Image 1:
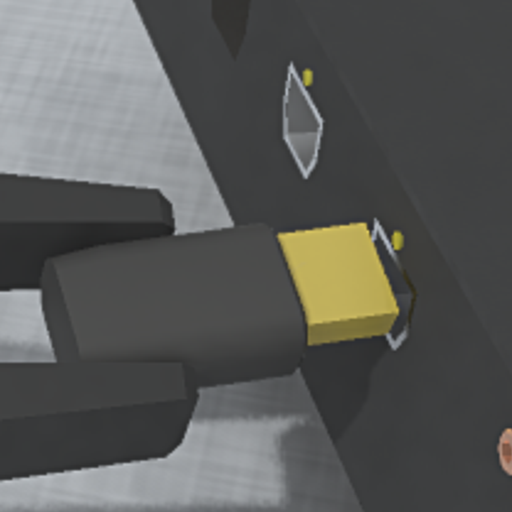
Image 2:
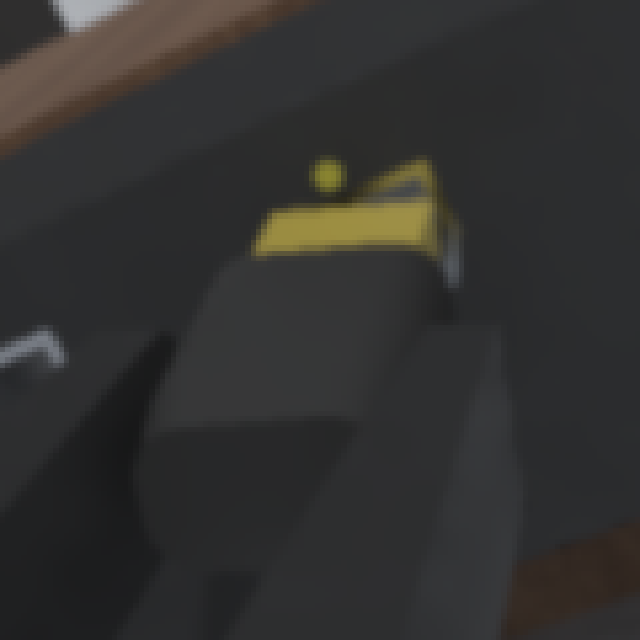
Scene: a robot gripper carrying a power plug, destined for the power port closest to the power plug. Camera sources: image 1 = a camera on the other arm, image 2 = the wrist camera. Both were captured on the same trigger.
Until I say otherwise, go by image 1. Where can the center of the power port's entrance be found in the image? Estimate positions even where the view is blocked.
(388, 290)
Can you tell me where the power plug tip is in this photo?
(374, 285)
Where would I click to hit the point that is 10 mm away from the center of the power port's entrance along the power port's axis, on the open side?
(301, 296)
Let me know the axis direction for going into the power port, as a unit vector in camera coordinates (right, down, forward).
[1.00, -0.07, 0.05]
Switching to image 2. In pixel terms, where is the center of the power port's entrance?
(371, 252)
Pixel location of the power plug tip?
(360, 252)
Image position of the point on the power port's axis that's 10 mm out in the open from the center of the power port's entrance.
(337, 310)
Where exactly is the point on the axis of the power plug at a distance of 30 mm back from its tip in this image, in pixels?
(285, 443)
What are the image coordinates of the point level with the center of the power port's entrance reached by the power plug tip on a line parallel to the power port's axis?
(365, 242)
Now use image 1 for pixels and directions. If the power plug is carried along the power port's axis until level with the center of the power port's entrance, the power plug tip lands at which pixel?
(389, 284)
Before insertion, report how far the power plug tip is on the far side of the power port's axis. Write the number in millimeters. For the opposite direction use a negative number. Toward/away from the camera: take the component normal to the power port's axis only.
-1
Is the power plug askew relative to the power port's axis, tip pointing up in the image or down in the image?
up
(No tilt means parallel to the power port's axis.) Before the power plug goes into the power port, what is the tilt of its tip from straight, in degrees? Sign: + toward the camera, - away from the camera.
-3.2°
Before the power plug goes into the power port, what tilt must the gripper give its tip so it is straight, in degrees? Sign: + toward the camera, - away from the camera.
+3.2°
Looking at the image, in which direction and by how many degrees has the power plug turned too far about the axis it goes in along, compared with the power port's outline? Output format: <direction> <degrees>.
clockwise 20.1
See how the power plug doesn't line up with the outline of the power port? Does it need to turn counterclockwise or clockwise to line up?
counterclockwise
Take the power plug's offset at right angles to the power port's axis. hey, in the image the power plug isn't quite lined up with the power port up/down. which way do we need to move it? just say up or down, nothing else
down
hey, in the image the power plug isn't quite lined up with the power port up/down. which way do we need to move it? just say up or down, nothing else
down
